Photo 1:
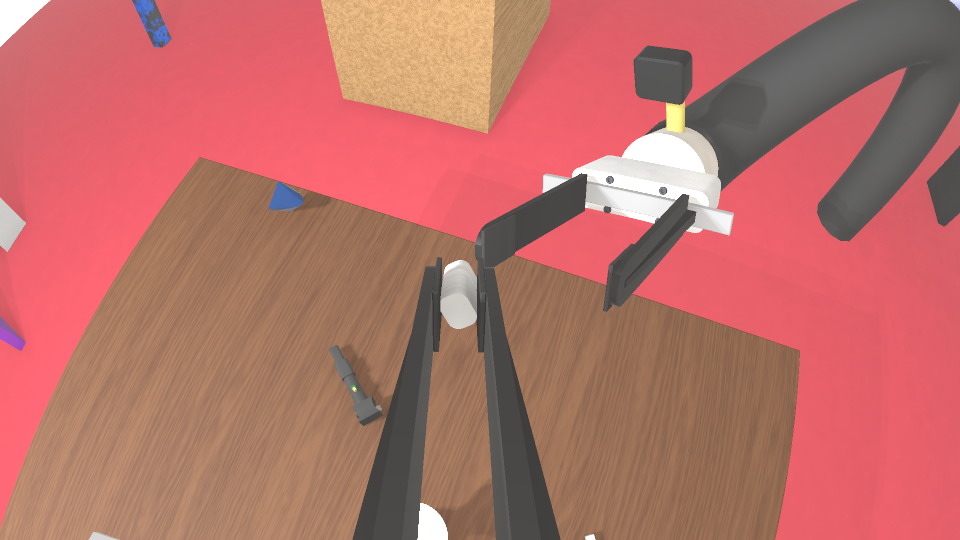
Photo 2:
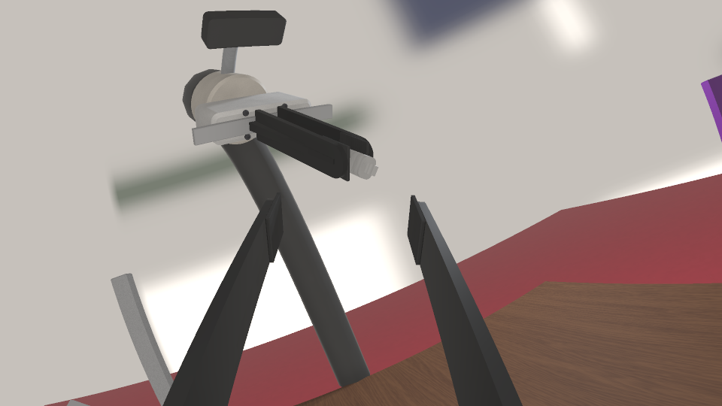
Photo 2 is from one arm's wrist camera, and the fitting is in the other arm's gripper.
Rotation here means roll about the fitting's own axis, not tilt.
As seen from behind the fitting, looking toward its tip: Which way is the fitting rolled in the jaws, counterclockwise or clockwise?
Counterclockwise
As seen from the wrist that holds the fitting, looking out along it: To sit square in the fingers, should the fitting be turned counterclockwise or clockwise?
Clockwise
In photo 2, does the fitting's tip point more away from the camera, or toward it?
Toward
